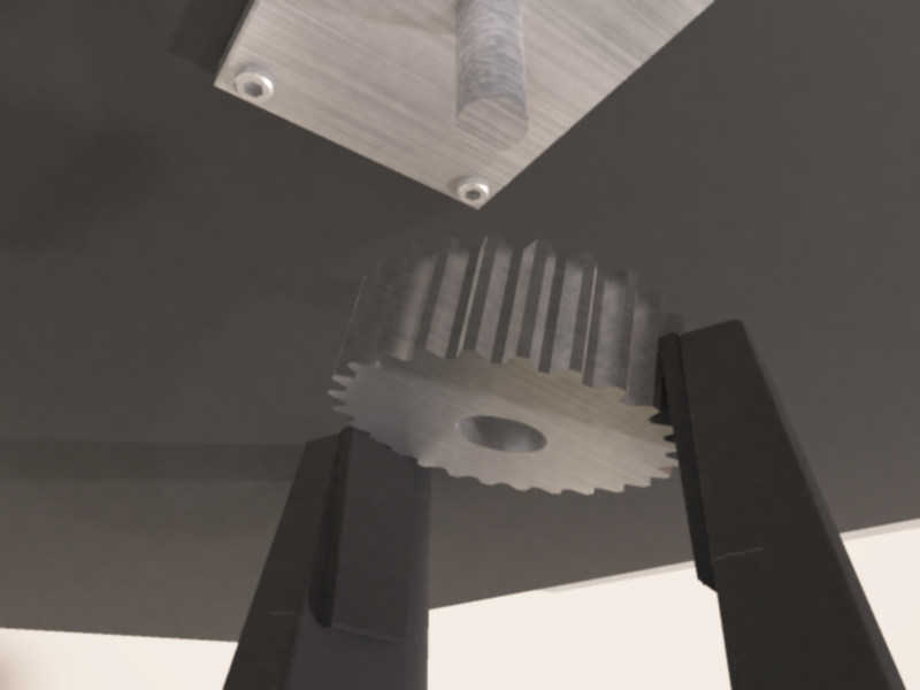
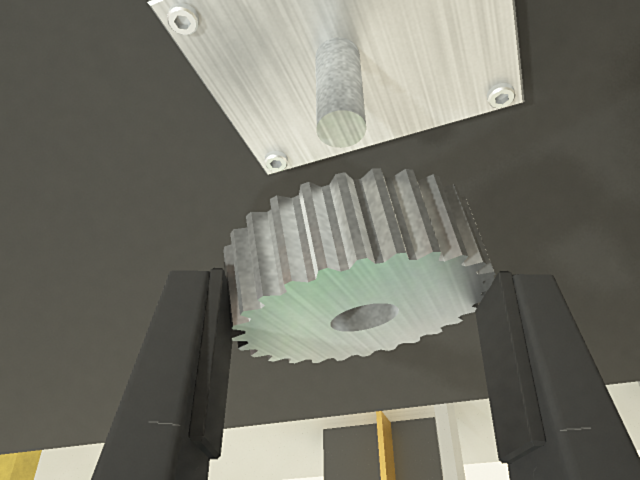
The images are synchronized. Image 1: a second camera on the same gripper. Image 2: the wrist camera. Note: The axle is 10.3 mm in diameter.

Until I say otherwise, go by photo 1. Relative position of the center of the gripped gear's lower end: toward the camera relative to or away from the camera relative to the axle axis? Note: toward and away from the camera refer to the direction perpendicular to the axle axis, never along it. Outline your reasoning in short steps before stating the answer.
Photo 1: leading end at [518, 337], axle at [492, 126]
Photo 2: leading end at [347, 245], axle at [341, 129]
Let g be the gap along the axis, d the offset away from photo 1's camera, and s the offset to the right in photo 1
s ≈ 2.4 mm
In photo 1 it looks 24.9 mm out along the axis: 0.7 g + 0.72 d - 0.01 s = 24.9
In photo 2 it looks 18.6 mm out along the axis: 0.68 g - 0.62 d - 0.39 s = 18.6
Solving: g = 32.0 mm, d = 3.5 mm
Answer: away
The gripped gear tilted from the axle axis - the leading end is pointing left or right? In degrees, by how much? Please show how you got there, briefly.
Leading end at [518, 337]
10 mm back along its center line: [504, 412]
If it were straight, that would be at [522, 413]
The difference has a component of 17.0 px left
At about 8.64 px/mm, that's 17.0 / 8.64 = 2.0 mm
Its tail end leans asin(2.0 / 10) = 12° that way, so its leading end points right
Answer: 12° right
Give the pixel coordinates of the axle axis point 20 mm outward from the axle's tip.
[495, 241]
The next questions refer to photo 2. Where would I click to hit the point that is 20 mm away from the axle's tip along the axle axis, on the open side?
[345, 205]
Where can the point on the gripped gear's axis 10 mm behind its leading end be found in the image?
[360, 300]
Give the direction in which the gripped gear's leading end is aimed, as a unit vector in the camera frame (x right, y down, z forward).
[-0.18, -0.86, 0.49]
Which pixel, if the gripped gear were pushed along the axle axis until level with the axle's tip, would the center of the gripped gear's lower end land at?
[340, 113]
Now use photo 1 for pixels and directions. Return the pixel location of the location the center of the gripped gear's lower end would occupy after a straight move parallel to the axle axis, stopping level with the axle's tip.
[509, 144]
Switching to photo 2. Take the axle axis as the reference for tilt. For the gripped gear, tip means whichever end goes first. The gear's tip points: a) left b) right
a
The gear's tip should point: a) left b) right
b
